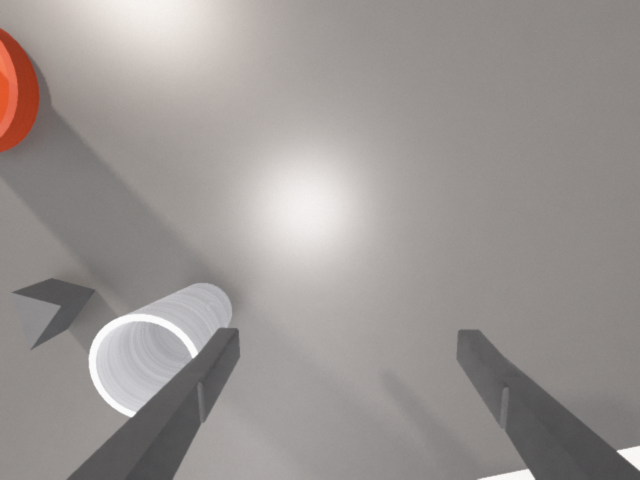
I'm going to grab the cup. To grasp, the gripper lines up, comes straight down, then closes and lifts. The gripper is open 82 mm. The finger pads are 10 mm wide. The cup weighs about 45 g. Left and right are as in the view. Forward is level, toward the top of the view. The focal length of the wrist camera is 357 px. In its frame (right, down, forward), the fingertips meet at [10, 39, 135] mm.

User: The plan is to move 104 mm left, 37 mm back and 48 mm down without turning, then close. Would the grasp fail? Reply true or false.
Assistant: false

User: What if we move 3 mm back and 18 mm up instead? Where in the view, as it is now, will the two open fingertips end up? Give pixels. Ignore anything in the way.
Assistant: [226, 375] and [473, 378]

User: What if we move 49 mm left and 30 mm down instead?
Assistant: [154, 311] and [327, 312]

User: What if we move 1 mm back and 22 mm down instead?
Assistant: [253, 323] and [440, 324]

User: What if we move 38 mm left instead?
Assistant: [144, 340] and [355, 342]

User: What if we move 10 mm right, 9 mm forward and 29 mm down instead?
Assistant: [278, 296] and [460, 297]

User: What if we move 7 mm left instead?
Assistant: [221, 342] and [437, 344]

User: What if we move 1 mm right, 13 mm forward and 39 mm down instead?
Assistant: [262, 280] and [432, 280]
